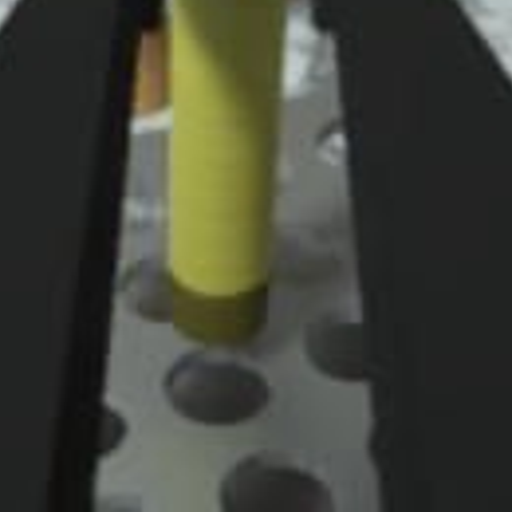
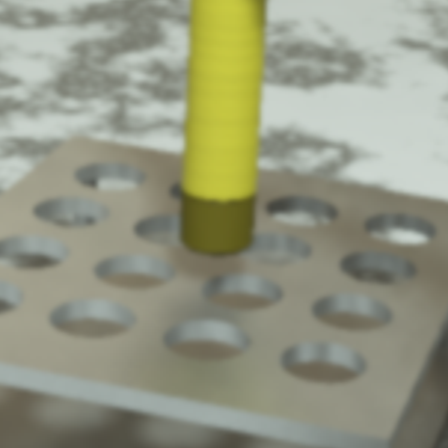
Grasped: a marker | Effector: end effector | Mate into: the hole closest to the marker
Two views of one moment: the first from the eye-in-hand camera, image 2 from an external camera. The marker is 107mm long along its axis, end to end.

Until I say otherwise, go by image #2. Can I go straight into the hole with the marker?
Not yet. Tilt the marker's rear end 3° nearer to the camera, pivoting on its leading end. Move the marker 5.2 mm to the right and 3.8 mm nearer to the camera. Then slide it straight in.
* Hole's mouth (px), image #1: (218, 385)
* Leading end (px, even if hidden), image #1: (218, 317)
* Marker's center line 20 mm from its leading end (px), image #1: (222, 207)
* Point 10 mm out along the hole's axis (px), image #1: (217, 338)
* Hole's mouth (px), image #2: (242, 291)
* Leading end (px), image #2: (216, 244)
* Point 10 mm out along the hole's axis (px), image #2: (246, 239)
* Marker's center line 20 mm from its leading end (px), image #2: (221, 135)
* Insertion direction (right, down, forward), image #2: [-0.11, 0.95, 0.29]
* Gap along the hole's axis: 6.8 mm
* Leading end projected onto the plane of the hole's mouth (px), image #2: (213, 280)
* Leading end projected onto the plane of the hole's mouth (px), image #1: (218, 349)
